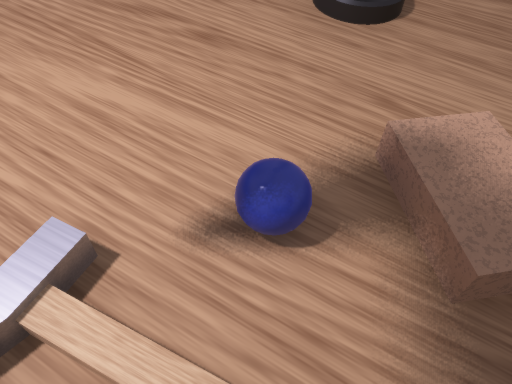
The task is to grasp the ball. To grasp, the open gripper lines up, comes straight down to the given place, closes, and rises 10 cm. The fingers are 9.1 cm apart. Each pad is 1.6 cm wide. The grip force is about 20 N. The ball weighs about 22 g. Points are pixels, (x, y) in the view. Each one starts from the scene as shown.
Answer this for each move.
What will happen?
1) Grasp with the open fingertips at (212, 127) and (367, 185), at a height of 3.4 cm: It slips out as the fingers close.
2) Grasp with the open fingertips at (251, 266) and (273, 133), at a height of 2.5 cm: It's held firmly, and lifts cleanly.
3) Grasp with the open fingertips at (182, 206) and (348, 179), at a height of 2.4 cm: It's held firmly, and lifts cleanly.
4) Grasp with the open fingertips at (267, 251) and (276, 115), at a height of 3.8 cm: It slips out of the fingers as they lift.
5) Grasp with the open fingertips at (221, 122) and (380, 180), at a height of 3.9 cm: The fingers miss it, and close on air.
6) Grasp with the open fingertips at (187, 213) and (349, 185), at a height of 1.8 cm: It's held firmly, and lifts cleanly.
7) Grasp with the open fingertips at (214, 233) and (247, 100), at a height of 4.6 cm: The fingers miss it, and close on air.
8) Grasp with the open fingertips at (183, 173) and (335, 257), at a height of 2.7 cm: It slips out as the fingers close.
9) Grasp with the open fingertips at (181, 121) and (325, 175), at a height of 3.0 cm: A finger catches its edge, and pushes it aside.
